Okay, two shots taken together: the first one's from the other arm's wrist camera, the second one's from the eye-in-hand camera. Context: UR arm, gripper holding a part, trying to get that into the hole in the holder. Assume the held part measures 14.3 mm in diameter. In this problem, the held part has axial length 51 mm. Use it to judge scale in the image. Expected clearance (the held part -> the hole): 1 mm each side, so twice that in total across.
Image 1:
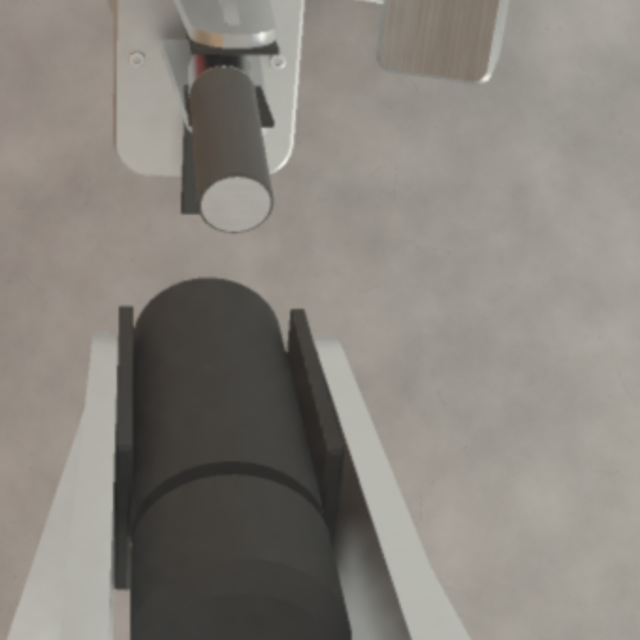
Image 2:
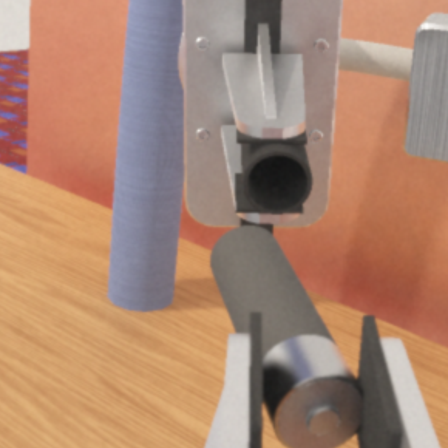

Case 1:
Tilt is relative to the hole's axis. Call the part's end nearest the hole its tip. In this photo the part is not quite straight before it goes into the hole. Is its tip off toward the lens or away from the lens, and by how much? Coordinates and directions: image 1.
Away from the lens, 12°
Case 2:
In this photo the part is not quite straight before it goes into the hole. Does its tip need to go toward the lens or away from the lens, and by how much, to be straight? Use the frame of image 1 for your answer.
Toward the lens, 12°
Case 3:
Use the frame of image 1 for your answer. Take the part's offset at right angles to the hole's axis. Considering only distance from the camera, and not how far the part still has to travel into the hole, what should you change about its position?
Move it closer to the camera
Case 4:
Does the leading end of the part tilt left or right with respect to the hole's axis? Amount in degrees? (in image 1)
left, 2 degrees
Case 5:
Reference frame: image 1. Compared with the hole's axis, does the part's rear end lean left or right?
right
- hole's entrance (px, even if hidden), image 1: (206, 340)
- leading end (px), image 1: (235, 204)
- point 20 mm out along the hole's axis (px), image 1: (197, 264)
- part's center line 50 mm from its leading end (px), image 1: (219, 70)
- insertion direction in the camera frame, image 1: [-0.03, 0.40, -0.92]
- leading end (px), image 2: (244, 257)
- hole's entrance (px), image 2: (277, 183)
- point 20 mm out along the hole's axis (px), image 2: (281, 214)
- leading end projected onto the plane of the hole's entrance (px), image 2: (240, 148)
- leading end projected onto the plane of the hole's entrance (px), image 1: (277, 406)
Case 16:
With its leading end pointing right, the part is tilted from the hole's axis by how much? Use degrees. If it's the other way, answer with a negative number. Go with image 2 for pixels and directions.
-12
